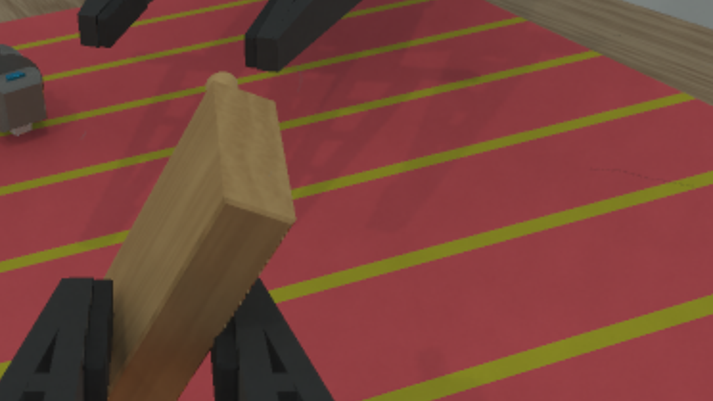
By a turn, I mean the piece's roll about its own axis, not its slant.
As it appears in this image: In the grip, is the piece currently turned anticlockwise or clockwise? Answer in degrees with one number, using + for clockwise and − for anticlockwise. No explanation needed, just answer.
23

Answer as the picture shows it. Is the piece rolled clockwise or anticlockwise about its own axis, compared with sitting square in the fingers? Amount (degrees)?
Clockwise, 23 degrees

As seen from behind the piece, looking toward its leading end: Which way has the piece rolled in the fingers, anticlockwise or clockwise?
Clockwise

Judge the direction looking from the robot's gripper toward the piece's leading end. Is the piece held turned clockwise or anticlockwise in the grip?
Clockwise
